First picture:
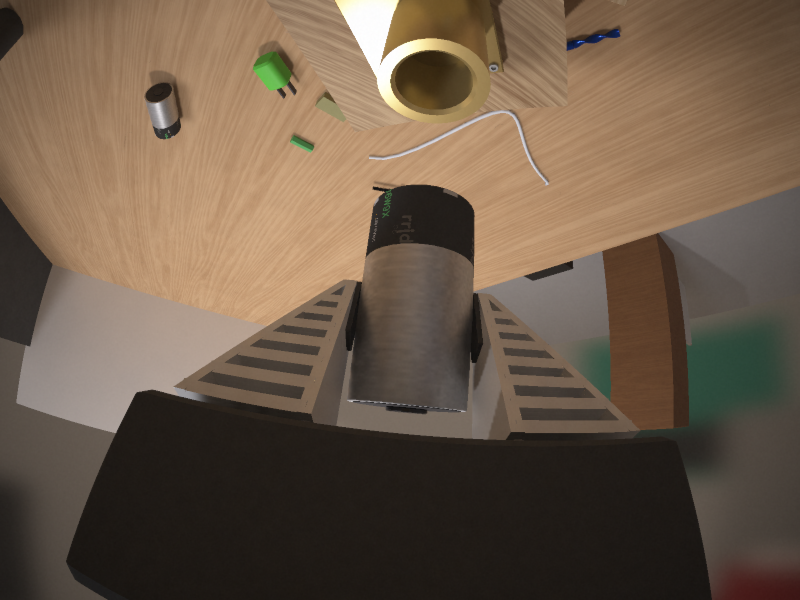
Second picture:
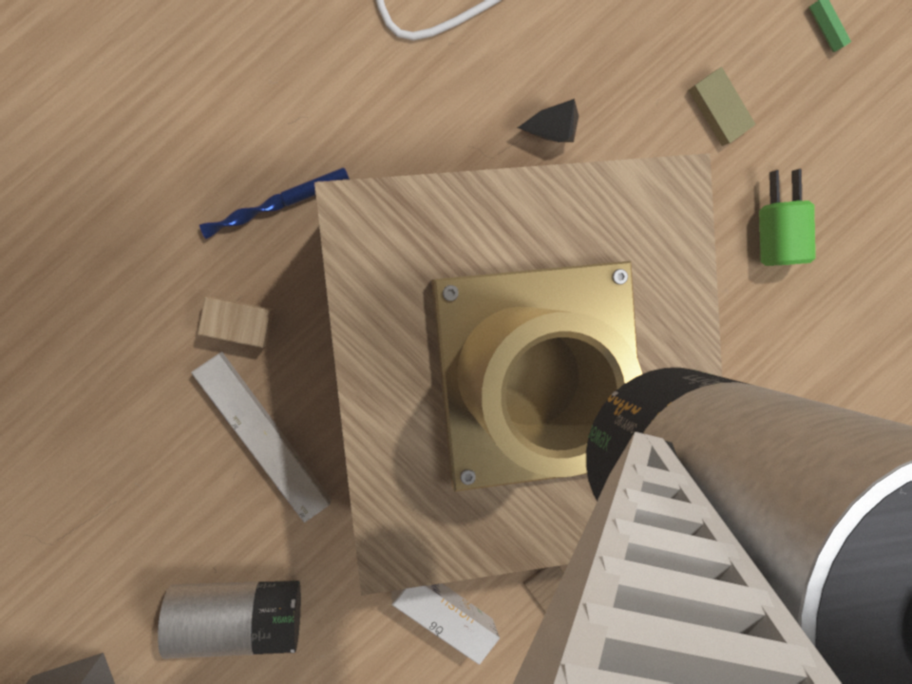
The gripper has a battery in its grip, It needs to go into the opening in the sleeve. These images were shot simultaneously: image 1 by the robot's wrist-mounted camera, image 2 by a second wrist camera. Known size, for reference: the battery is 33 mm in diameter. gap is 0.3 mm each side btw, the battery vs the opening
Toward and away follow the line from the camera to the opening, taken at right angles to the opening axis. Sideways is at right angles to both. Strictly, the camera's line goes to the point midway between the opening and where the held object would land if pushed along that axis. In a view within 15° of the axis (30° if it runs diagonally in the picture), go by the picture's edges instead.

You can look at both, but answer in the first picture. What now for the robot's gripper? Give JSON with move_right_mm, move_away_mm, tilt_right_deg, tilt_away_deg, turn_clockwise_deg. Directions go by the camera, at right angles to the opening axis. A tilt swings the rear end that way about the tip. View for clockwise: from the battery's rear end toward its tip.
{"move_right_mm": 0.0, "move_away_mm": 0.0, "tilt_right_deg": 0, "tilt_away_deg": 0, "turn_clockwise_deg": 0}
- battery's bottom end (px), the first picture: (423, 213)
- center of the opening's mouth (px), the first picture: (433, 84)
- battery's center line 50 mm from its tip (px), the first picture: (410, 368)
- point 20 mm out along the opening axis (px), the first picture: (431, 115)
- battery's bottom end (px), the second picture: (669, 454)
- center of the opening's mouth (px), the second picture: (564, 395)
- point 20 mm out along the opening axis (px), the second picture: (586, 407)
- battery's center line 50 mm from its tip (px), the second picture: (872, 568)
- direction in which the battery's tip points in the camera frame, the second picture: [-0.13, -0.09, 0.99]
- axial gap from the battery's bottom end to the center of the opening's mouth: 67 mm
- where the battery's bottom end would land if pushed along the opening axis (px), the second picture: (564, 395)
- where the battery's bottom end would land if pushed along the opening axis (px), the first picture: (433, 84)
